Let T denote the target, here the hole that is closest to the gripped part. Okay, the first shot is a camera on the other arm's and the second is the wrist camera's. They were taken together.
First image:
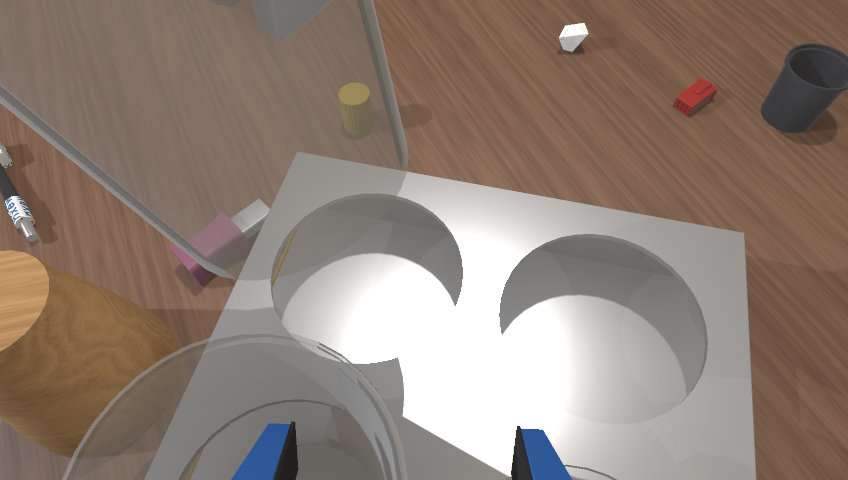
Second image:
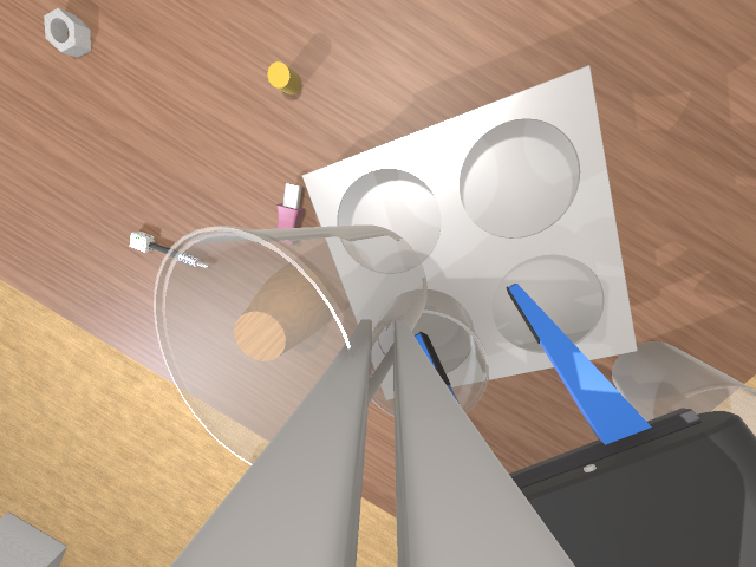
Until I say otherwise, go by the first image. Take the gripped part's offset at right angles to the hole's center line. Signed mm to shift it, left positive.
-13 mm

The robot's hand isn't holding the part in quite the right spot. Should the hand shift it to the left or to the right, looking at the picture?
It should shift it to the right.

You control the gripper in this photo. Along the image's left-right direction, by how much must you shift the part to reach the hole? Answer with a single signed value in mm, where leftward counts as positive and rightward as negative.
-13 mm

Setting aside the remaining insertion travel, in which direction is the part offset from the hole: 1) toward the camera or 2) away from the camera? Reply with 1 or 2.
1

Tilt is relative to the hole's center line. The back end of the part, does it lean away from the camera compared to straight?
Yes

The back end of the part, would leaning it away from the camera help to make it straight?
No

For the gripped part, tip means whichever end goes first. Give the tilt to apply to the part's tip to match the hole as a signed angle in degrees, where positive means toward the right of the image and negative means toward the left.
-10.8°
